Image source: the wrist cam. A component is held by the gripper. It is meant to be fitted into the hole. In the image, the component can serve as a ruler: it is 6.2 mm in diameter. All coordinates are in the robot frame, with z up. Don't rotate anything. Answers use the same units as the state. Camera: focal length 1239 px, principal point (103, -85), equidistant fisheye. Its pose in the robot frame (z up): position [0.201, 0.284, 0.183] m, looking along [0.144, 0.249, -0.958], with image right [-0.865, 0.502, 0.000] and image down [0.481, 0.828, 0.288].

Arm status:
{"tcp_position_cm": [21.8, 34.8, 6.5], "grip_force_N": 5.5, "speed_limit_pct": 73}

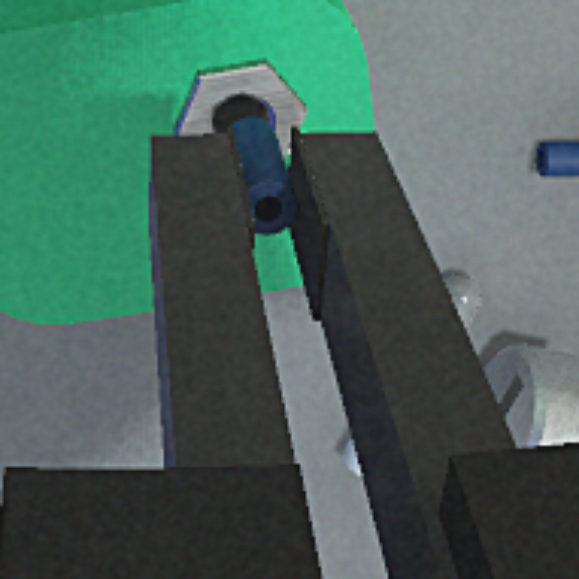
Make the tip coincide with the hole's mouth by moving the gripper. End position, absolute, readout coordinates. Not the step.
[21.9, 35.1, 5.4]
